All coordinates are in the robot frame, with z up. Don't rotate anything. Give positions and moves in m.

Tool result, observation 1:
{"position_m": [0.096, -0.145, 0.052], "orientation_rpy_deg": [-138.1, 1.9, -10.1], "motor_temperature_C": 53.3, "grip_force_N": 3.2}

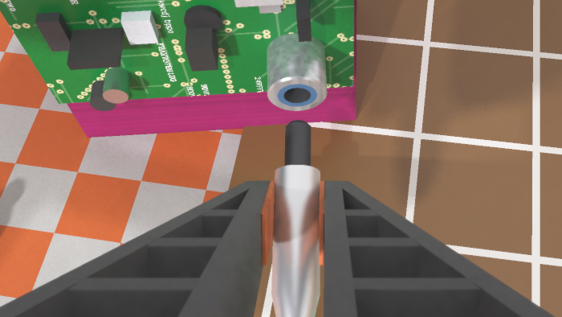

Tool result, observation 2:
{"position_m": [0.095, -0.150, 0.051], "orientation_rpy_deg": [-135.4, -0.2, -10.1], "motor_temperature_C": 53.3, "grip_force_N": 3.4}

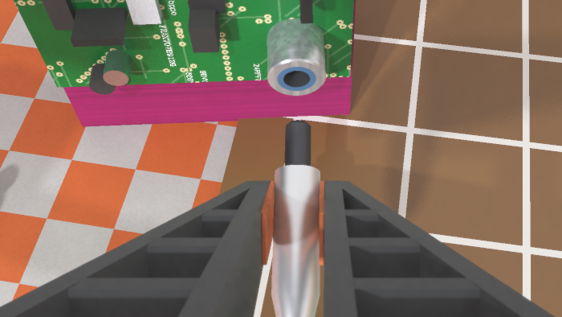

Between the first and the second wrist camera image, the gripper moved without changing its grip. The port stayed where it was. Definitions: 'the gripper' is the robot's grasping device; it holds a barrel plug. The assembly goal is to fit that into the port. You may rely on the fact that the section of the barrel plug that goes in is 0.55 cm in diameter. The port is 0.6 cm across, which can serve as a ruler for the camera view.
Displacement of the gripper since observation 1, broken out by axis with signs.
[-0.001, -0.005, -0.001]
